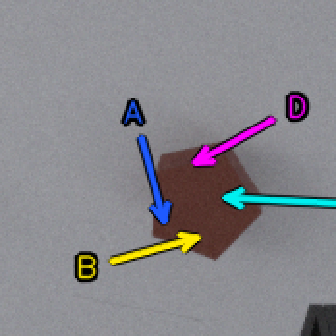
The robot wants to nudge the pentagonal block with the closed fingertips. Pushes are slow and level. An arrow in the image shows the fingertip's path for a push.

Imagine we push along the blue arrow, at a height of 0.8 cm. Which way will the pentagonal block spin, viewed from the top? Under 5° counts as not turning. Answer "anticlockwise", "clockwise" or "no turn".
anticlockwise
